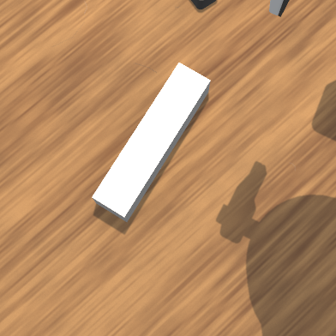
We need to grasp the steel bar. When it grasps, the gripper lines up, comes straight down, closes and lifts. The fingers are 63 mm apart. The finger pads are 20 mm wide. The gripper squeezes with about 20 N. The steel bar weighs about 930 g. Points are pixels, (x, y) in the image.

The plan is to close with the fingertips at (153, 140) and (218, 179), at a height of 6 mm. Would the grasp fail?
Yes.
